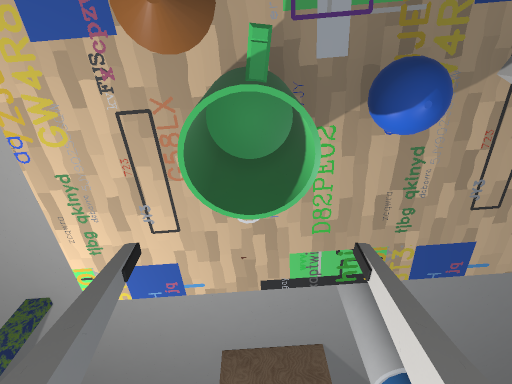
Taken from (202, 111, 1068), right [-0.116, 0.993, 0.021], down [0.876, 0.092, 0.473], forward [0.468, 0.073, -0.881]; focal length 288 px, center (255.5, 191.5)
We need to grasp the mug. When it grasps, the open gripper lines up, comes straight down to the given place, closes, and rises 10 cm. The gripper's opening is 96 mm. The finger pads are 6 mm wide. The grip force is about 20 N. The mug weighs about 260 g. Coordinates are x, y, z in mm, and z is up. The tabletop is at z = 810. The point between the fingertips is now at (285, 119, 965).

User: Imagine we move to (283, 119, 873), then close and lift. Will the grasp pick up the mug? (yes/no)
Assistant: yes

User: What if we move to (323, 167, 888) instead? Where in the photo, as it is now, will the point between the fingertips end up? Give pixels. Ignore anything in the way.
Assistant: (306, 226)

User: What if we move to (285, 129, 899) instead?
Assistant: (262, 183)
